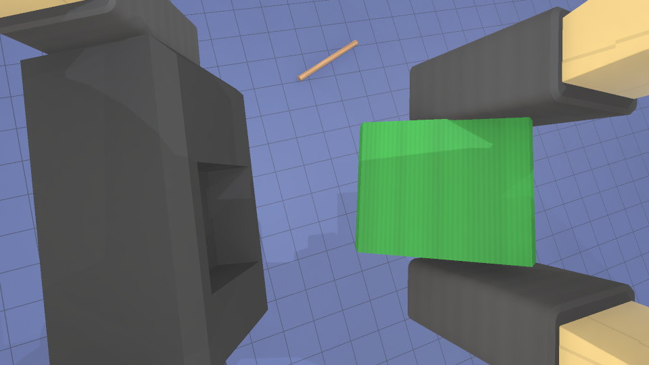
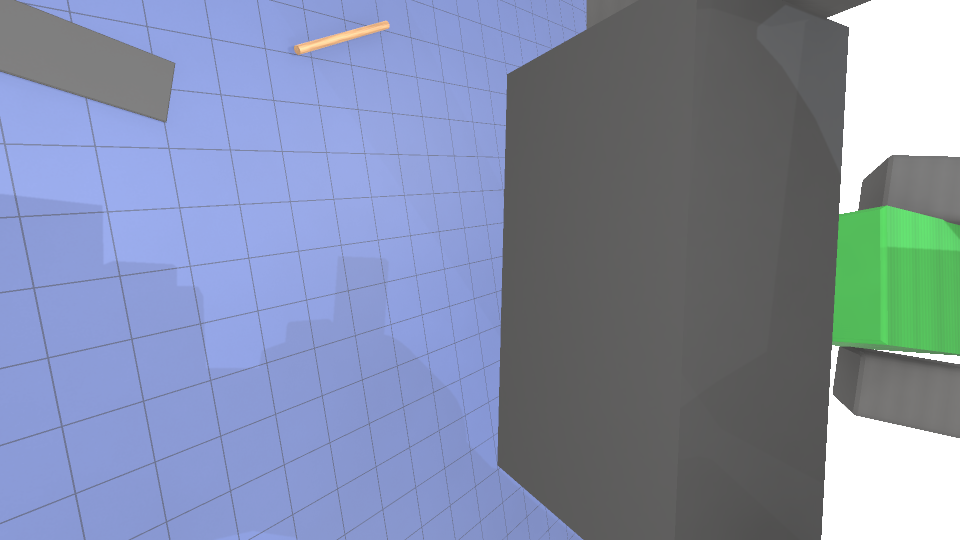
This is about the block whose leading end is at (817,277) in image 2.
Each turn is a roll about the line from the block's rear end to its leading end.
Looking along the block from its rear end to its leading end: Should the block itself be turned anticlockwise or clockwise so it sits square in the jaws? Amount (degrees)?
7.7° anticlockwise
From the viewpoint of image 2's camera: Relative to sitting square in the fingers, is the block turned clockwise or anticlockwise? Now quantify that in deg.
7.7° anticlockwise
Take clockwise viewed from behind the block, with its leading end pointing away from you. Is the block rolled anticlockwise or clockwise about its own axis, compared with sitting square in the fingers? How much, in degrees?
7.7° clockwise
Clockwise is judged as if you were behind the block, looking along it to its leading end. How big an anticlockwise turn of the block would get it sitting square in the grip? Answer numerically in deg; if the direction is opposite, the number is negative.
7.7
